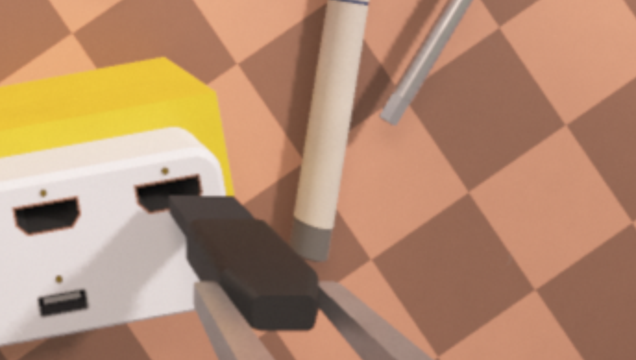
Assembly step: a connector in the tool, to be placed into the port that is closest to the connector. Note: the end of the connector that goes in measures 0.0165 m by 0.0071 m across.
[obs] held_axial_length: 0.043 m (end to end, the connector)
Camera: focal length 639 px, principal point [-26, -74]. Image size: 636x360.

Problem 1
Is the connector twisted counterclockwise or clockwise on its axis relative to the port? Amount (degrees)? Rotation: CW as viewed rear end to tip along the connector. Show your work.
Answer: Across its tip, its midline runs from [168, 209] to [233, 209]
Matched to the port, that would run from [168, 215] to [233, 203]
So it's rolled about 10° clockwise
Answer: 10 degrees clockwise
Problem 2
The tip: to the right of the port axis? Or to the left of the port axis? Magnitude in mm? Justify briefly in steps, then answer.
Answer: Tip at [200, 209], port at [169, 194]
Gap along the axis ≈ 5.9 mm
Pushed straight in, it lands at [192, 199]
Its miss has a component of 23.6 px right
Scale that way ≈ 3.8 px/mm
Offset = 23.6 / 3.8 = 6.2 mm
Answer: 6.2 mm right
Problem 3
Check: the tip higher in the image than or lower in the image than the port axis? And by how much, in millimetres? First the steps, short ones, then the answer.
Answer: Tip at [200, 209], port at [169, 194]
Gap along the axis ≈ 5.9 mm
Pushed straight in, it lands at [192, 199]
Its miss has a component of 4.7 px toward the bottom of the picture
Scale that way ≈ 3.8 px/mm
Offset = 4.7 / 3.8 = 1.2 mm
Answer: 1.2 mm lower
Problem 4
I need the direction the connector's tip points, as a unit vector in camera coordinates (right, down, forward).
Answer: [0.00, 0.00, 1.00]
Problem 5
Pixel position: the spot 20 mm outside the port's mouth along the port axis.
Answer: [196, 231]
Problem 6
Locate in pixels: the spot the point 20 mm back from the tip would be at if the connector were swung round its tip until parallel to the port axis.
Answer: [233, 249]
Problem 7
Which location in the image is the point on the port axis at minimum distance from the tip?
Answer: [176, 204]
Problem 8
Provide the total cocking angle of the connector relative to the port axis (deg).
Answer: 0
